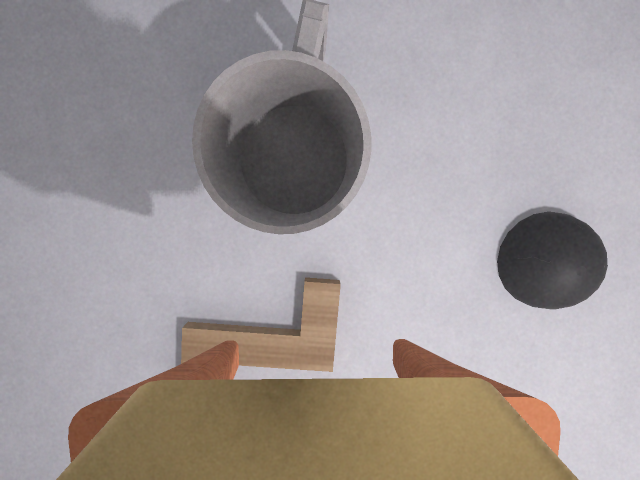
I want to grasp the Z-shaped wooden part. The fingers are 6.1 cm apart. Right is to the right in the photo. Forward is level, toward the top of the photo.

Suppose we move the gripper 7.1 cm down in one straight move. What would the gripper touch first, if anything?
Nothing

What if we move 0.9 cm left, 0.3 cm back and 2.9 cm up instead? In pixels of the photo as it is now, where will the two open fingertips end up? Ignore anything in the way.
(192, 404) and (385, 402)

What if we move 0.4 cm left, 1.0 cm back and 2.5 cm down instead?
(243, 350) and (373, 349)

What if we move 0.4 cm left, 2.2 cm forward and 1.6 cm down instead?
(234, 290) and (376, 289)

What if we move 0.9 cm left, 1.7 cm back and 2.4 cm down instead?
(232, 364) and (362, 363)

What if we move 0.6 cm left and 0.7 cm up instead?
(218, 363) and (381, 361)

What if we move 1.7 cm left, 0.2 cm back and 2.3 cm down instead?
(212, 335) and (345, 334)

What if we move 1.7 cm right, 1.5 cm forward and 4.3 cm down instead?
(288, 286) and (407, 286)

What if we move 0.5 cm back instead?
(239, 366) and (392, 365)
